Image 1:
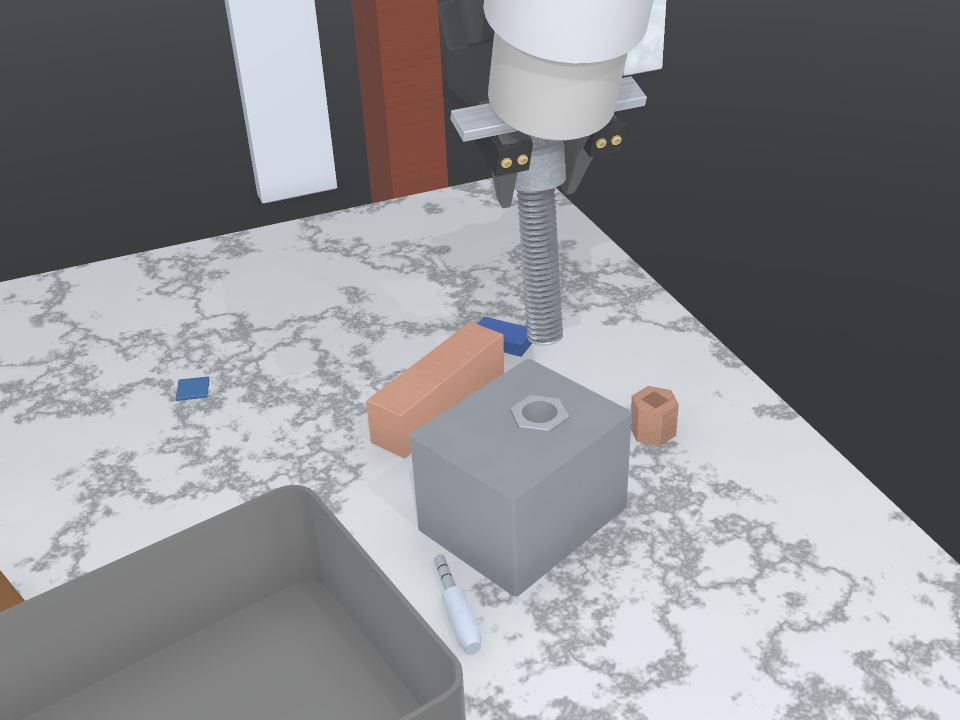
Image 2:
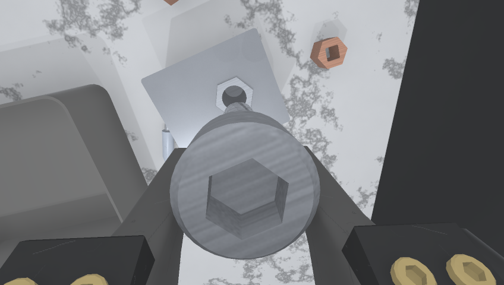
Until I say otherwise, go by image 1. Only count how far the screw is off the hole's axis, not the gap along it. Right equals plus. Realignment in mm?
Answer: -3 mm

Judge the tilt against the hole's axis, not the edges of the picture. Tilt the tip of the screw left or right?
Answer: Left

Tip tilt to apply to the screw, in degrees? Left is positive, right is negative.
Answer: +3°

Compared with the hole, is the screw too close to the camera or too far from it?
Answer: Too close

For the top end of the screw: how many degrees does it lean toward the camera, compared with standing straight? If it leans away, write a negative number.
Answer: -5°
